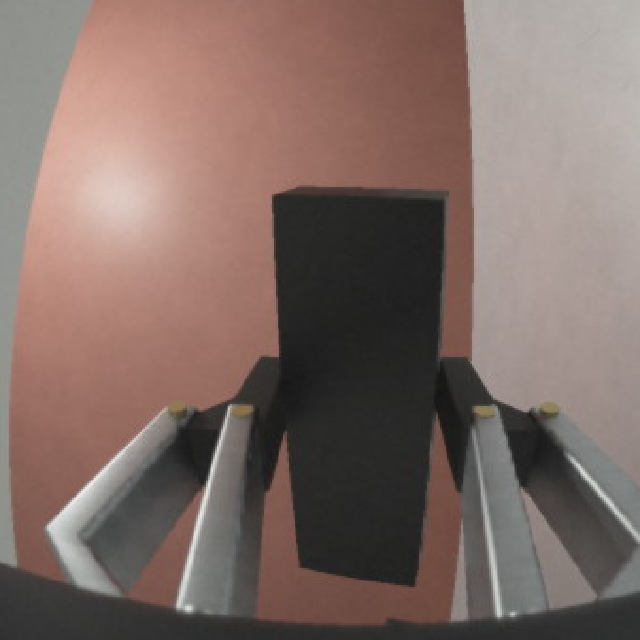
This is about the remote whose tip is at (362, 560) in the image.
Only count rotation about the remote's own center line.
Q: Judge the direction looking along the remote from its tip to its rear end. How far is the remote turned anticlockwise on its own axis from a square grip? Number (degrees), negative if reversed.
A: 12

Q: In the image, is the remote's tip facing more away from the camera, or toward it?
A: Away

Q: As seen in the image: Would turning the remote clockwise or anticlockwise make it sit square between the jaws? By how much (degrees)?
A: Anticlockwise, 12°

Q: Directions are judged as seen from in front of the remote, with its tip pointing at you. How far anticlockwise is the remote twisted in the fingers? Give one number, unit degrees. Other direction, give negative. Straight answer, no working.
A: 12
